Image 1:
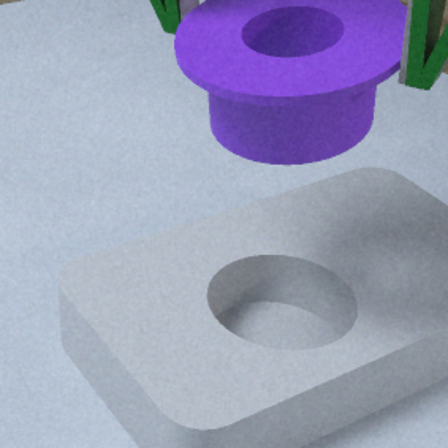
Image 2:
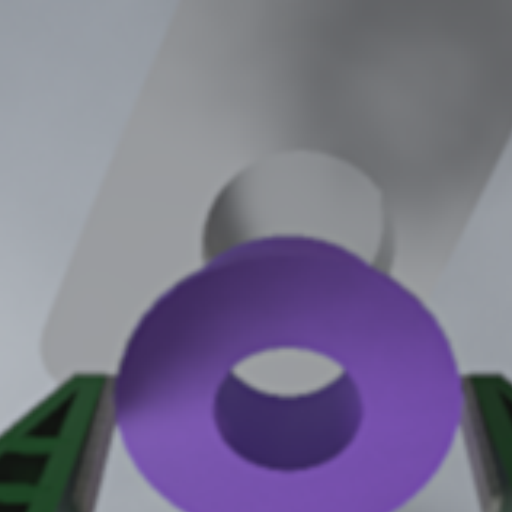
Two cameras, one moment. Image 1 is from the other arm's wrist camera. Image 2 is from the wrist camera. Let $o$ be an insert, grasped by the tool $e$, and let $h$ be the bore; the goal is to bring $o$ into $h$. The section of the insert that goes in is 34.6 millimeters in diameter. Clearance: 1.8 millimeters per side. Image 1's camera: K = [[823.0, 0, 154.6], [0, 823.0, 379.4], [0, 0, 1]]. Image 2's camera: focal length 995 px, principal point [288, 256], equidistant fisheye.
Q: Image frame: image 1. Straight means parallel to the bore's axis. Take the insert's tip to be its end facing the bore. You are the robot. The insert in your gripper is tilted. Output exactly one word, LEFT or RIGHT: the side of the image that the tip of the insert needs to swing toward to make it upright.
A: LEFT

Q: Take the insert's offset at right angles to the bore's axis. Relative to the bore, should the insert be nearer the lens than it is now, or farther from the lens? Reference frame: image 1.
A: Nearer

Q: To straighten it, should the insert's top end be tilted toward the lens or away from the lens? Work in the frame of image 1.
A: Away from the lens, 7 degrees.

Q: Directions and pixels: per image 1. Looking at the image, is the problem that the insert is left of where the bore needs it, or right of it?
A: It's left of it.

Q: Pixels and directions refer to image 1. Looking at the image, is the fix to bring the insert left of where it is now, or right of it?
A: The fix is to bring it right.

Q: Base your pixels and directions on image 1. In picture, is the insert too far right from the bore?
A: No
